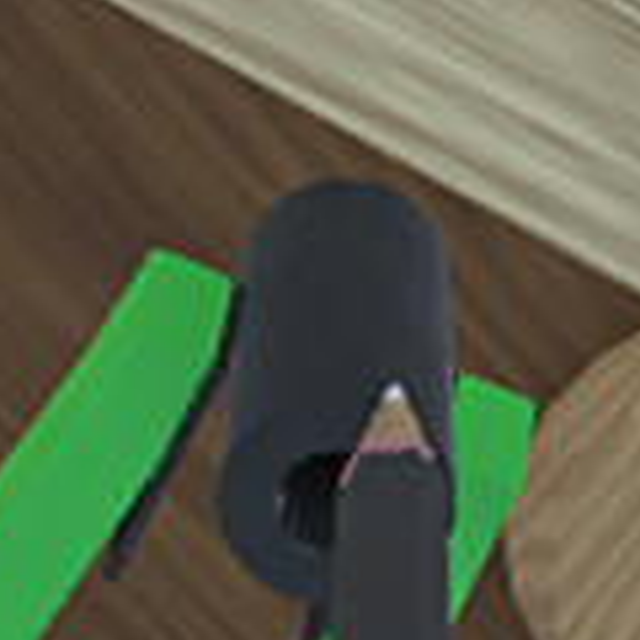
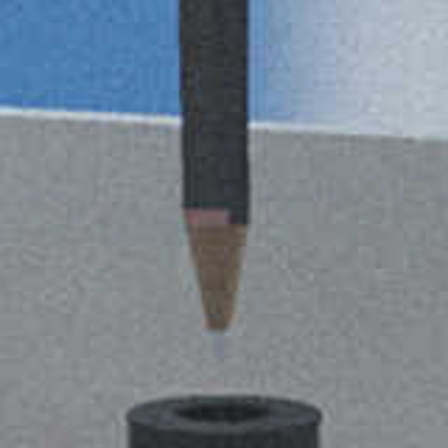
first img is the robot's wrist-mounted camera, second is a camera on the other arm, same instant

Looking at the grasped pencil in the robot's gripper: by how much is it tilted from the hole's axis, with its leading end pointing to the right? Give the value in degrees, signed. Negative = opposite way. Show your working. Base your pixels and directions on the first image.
Leading end at (394,390)
30 mm back along its center line: (391,552)
If it were straight, that would be at (394,557)
The difference has a component of 3.3 px to the left
At about 11.79 px/mm, that's 3.3 / 11.79 = 0.3 mm
Its rear end leans asin(0.3 / 30) = 1° that way, so its leading end points to the right
=> 1
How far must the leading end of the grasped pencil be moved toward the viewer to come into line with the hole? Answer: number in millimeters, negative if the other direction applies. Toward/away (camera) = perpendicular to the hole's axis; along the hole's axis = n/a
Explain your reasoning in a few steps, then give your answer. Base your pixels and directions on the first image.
The first image: leading end at (394,390), hole at (336,504)
The second image: leading end at (219,364), hole at (224,411)
Let g be the gap along the axis, d the offset away from the first image's camera, and s the offset to the right in the first image
s ≈ 5.4 mm
In the first image it looks -10.8 mm out along the axis: 0.5 g + 0.86 d - 0.02 s = -10.8
In the second image it looks 6.3 mm out along the axis: 0.98 g - 0.18 d + 0.08 s = 6.3
Solving: g = 3.3 mm, d = -14.4 mm
=> -14.4
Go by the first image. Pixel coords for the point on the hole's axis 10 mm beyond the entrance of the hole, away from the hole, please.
(334,557)
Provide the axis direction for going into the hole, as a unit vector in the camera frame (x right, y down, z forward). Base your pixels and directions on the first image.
[0.01, -0.62, 0.78]
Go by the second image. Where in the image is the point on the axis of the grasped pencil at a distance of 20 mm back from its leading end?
(216,206)
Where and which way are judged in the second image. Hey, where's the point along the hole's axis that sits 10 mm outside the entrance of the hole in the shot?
(224,329)
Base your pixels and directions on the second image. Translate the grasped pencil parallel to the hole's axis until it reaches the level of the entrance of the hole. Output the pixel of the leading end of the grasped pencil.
(219,389)
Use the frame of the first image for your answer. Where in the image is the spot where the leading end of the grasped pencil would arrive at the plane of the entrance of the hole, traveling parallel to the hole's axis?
(394,373)
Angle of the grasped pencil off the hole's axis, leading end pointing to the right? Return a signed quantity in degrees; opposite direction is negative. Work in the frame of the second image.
1
